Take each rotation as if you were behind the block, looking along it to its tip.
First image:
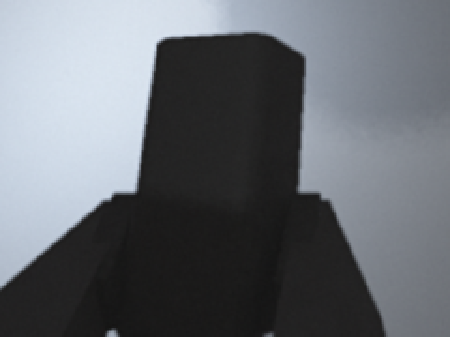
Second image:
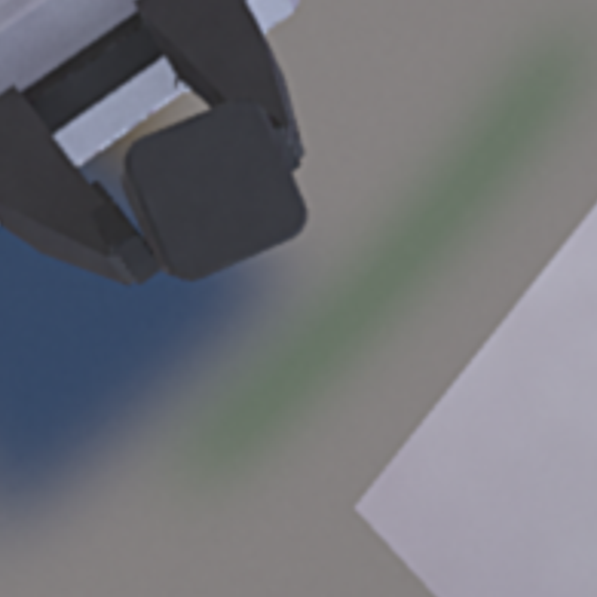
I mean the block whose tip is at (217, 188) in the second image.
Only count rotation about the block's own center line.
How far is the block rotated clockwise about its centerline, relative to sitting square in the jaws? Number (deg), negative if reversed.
-13.2
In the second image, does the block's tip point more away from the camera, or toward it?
Toward
